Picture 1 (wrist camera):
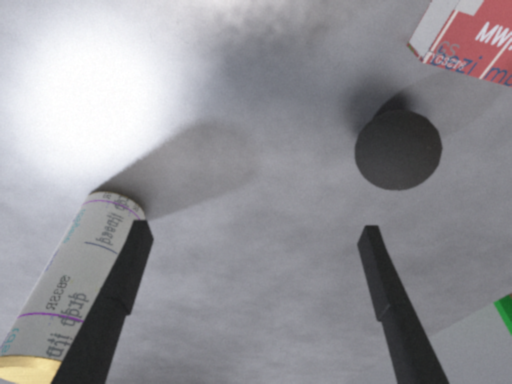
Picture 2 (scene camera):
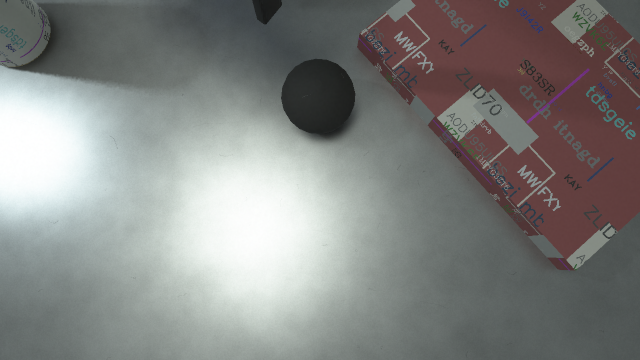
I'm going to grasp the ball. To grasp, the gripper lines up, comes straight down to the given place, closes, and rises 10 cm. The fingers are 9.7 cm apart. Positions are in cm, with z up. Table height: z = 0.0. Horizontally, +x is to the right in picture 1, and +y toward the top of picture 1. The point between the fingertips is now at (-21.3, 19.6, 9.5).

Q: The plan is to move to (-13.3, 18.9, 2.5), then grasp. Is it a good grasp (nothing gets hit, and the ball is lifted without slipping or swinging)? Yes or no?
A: Yes

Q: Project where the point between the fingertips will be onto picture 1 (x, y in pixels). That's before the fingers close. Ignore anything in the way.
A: (383, 153)

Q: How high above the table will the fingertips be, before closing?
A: 2.5 cm

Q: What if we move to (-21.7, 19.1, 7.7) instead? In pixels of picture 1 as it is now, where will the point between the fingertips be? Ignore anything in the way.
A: (247, 210)

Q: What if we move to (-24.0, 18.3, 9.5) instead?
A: (200, 247)
